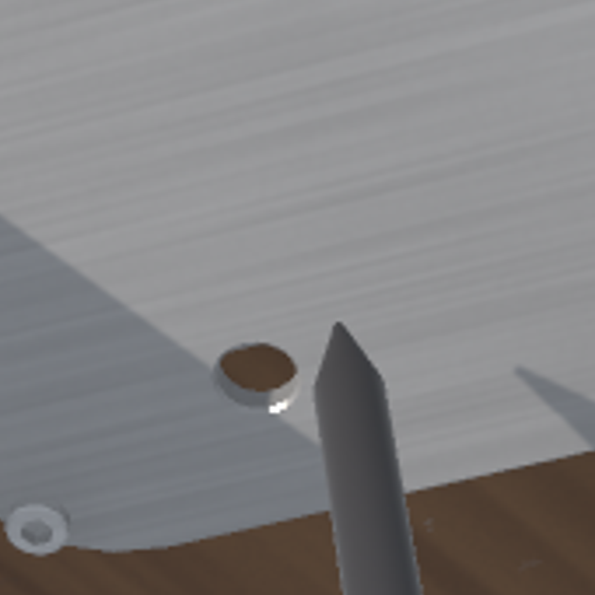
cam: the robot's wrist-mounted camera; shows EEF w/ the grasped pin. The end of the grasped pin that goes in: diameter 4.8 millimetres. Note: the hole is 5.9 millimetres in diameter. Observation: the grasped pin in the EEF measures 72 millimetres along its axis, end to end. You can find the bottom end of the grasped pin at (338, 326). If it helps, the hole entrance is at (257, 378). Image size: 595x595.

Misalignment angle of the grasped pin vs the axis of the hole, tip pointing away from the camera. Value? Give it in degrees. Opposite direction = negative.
0

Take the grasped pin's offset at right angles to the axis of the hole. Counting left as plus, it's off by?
-5 mm

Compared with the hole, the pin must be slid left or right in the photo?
Left

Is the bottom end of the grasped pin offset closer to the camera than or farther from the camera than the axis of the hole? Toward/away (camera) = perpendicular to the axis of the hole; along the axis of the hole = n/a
closer

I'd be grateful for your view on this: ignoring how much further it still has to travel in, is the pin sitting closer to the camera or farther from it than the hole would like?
closer
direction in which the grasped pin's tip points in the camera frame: [-0.12, -0.64, 0.76]
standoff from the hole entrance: 11 mm
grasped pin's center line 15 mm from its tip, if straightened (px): (329, 461)
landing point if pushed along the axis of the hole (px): (344, 239)
